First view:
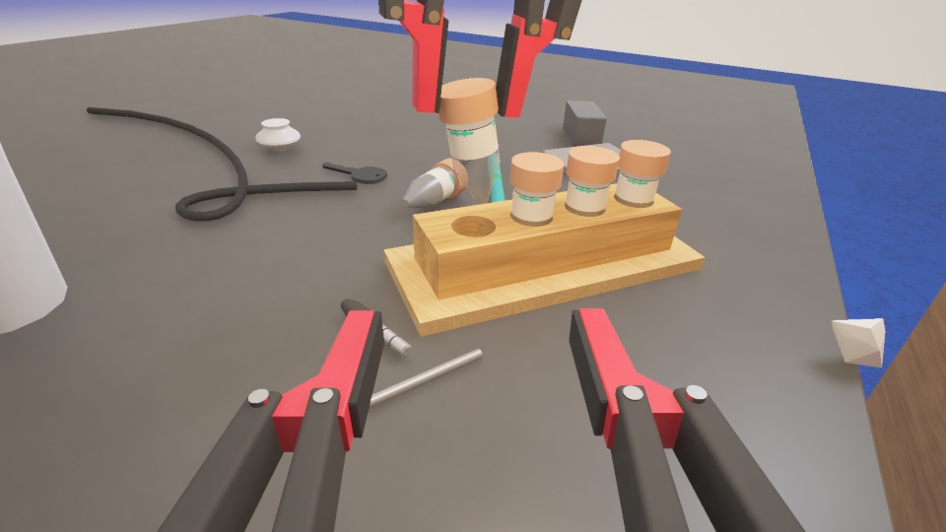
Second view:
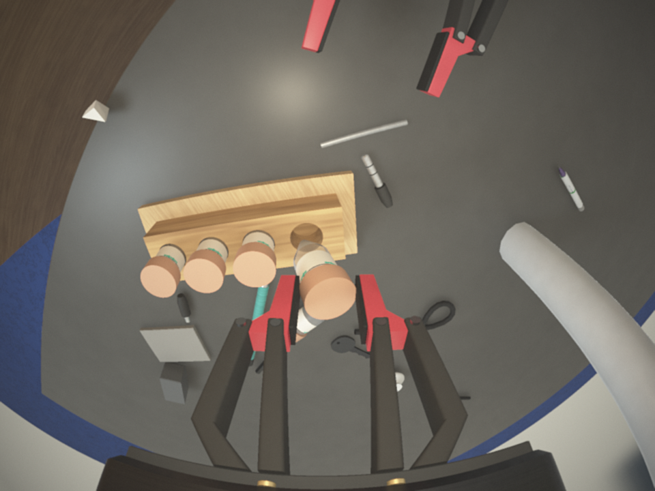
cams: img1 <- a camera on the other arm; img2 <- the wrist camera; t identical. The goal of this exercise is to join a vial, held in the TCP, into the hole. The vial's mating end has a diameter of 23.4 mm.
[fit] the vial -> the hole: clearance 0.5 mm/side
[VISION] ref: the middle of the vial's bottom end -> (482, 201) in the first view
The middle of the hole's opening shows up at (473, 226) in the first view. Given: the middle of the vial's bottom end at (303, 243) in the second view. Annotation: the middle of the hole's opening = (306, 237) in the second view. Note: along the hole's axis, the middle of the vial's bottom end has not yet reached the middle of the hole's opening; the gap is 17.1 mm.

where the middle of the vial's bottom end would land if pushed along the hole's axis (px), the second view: (302, 231)
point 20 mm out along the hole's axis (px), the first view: (474, 192)
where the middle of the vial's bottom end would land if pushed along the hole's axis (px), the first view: (481, 229)
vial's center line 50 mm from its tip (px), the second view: (325, 288)
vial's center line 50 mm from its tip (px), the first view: (467, 107)
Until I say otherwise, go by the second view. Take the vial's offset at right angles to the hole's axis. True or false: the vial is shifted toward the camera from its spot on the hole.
True
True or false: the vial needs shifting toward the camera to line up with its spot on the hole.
False
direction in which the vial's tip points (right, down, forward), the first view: [0.15, 0.81, 0.57]
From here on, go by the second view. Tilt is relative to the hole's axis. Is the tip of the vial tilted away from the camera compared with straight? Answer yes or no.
no
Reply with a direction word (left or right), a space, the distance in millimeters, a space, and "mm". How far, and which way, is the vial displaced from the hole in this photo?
left 2.4 mm
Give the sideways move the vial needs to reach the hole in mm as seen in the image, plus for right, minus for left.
+2.4 mm
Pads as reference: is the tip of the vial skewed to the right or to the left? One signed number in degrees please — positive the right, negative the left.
-17
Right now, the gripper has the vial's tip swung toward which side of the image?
Left
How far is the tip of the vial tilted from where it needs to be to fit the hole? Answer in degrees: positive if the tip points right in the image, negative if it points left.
-11°
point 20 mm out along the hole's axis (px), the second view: (308, 251)
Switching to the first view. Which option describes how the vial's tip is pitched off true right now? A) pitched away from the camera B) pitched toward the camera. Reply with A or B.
A
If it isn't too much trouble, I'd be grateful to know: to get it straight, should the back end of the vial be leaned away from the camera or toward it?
Away
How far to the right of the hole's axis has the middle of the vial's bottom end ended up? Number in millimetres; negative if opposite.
4.2
